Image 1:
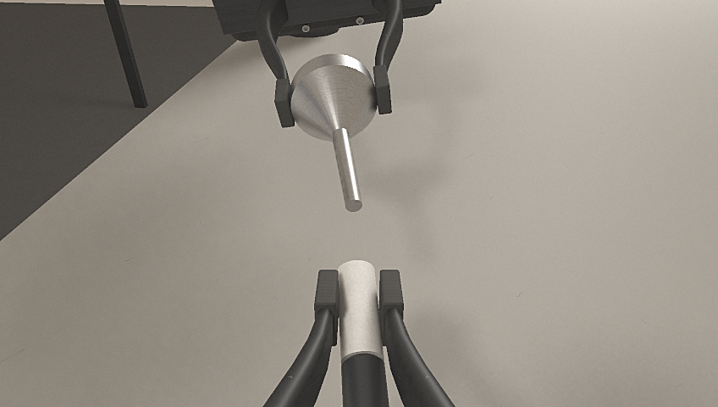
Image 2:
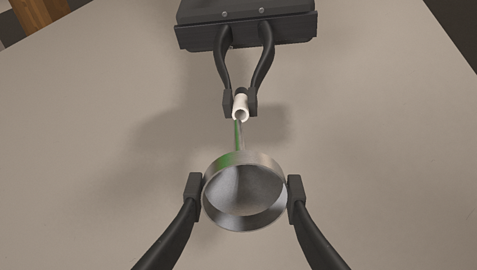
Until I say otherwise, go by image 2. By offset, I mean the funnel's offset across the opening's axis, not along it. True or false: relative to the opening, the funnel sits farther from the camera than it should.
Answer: False

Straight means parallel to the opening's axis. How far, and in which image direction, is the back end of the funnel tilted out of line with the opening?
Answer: 5° to the right

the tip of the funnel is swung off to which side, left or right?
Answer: left

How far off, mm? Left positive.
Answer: 2 mm

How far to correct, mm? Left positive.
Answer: -2 mm

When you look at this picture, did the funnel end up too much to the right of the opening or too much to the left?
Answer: left

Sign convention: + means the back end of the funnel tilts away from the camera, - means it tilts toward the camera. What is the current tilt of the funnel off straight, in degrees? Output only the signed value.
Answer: +2
